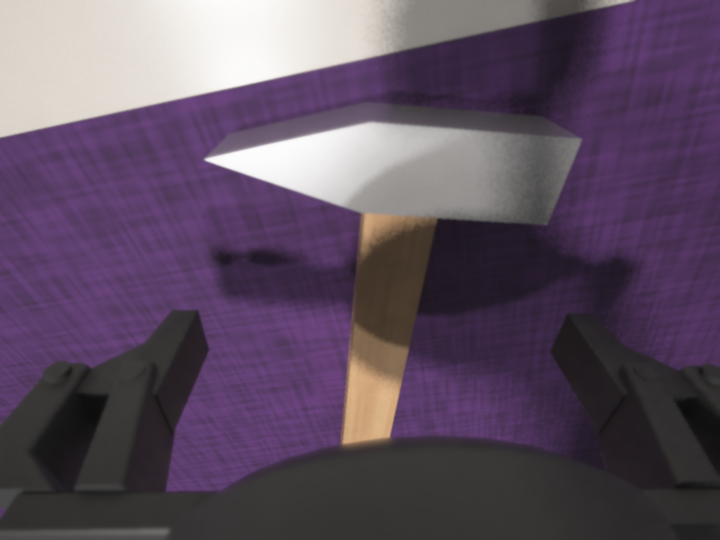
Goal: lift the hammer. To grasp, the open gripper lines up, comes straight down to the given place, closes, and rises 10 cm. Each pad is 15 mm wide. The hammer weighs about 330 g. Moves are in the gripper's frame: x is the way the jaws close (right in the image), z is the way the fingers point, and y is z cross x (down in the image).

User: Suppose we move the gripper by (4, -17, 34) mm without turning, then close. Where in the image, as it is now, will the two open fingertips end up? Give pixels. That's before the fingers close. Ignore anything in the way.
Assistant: (240, 218) and (540, 223)

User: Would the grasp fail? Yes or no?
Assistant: No

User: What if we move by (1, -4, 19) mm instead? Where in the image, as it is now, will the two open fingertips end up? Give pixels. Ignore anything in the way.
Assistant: (226, 277) and (538, 280)

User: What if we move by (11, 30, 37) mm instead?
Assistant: (276, 321) and (518, 322)

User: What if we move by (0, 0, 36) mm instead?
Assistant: (237, 258) and (512, 262)

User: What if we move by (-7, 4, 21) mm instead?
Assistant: (205, 293) and (502, 296)

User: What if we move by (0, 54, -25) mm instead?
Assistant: (215, 521) and (537, 518)

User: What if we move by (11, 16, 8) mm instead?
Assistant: (258, 351) and (565, 352)
